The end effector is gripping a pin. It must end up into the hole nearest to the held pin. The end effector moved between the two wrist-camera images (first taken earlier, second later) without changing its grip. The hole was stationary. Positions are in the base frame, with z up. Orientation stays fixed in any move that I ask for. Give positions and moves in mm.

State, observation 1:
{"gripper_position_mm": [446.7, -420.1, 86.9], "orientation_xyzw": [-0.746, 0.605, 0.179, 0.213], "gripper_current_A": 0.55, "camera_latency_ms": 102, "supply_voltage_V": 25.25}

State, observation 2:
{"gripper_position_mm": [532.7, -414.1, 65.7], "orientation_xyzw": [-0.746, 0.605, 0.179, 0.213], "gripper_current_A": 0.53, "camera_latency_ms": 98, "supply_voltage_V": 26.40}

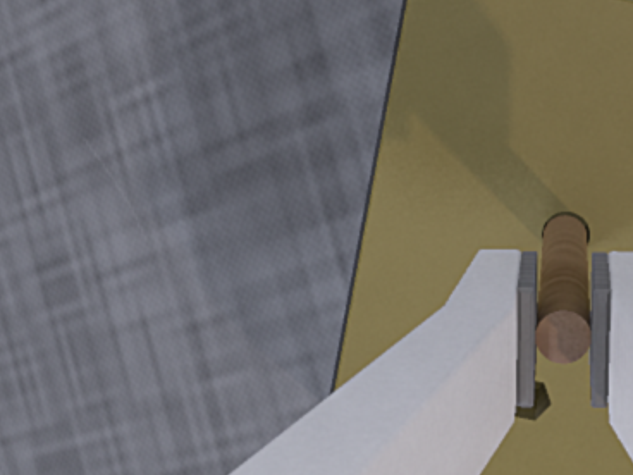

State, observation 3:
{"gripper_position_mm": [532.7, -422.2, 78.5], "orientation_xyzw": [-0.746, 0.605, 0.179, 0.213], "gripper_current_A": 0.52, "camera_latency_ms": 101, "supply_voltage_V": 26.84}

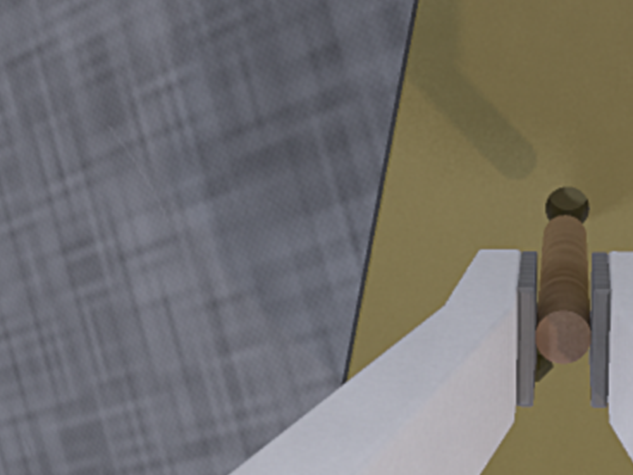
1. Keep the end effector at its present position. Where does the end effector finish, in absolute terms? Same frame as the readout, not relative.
[532.7, -422.2, 78.5]

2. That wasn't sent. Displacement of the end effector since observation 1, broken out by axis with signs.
[86.0, -2.1, -8.4]
